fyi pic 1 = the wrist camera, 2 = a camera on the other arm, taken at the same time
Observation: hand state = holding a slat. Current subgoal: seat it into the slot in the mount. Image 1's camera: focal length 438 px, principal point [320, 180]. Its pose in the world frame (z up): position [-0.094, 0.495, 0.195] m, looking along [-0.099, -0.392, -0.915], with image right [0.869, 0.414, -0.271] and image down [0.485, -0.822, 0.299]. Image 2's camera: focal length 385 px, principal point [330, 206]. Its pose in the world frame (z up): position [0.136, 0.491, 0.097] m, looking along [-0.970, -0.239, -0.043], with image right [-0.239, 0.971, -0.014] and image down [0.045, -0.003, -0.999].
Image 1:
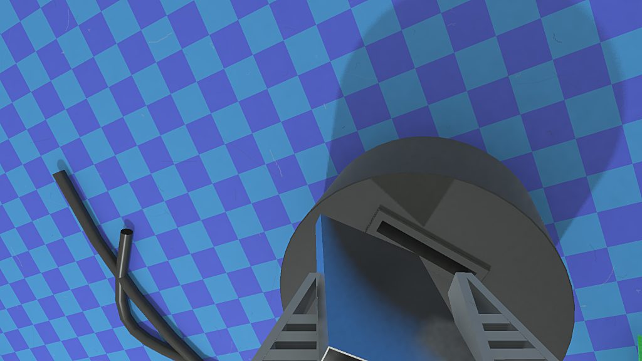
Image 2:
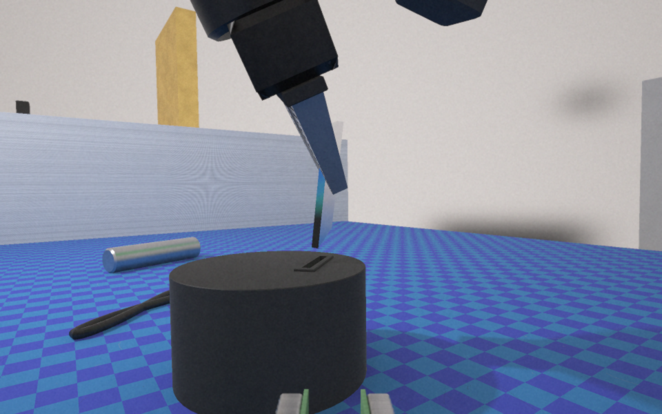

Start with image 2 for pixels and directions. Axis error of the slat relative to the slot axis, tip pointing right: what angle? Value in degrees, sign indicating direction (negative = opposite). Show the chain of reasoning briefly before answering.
Tip at [322, 237]
50 mm back along its center line: [330, 154]
If it were straight, that would be at [321, 153]
The difference has a component of 9.3 px right
At about 1.74 px/mm, that's 9.3 / 1.74 = 5.3 mm
Its rear end leans asin(5.3 / 50) = 6° that way, so its tip points left
Answer: -6

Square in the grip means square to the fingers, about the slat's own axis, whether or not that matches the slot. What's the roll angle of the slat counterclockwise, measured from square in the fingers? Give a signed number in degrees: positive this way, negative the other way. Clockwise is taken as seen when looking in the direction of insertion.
-23

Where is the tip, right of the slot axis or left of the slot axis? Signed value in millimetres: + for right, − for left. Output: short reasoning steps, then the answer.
Tip at [322, 237], slot at [315, 261]
Gap along the axis ≈ 11.1 mm
Pushed straight in, it lands at [322, 255]
Its miss has a component of 7.3 px right
Scale that way ≈ 1.74 px/mm
Offset = 7.3 / 1.74 = 4.2 mm
Answer: 4.2

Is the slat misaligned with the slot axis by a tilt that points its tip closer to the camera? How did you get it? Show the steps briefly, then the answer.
If it were straight, the slat would be seen about 83° from end-on
It's seen about 67° from end-on
Its rear end leans 83 - 67 = 16° closer to the camera, so its tip points farther from the camera
Answer: No

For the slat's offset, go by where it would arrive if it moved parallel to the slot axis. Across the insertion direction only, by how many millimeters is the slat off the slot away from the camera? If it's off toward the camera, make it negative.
+19.0 mm
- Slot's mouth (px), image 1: [425, 251]
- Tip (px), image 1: [367, 239]
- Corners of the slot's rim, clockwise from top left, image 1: [382, 220], [476, 273], [469, 283], [376, 231]
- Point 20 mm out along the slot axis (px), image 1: [421, 282]
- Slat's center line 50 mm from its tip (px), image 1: [397, 332]
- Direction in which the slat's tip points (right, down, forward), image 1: [-0.02, -0.25, 0.97]
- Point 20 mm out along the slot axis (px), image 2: [314, 225]
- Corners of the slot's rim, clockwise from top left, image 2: [301, 267], [319, 255], [327, 256], [310, 268]
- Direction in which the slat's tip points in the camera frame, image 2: [-0.10, 0.94, 0.31]
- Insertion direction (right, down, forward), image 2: [0.01, 1.00, 0.04]
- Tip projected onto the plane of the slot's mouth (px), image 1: [373, 225]
